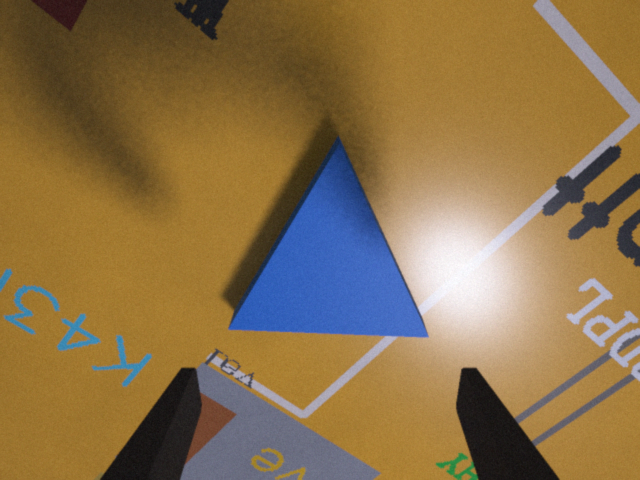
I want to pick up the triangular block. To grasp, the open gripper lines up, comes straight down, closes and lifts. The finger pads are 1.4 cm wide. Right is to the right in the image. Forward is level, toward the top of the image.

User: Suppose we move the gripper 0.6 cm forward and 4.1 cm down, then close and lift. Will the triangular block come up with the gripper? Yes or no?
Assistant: No

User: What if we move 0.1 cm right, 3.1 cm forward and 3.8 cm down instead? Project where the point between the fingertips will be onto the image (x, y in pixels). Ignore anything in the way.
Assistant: (332, 217)

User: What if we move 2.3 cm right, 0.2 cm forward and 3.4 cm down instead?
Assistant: (400, 305)

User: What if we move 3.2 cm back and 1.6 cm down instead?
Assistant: (327, 427)

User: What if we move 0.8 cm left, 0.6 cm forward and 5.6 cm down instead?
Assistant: (306, 262)

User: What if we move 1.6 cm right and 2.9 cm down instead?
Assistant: (378, 320)
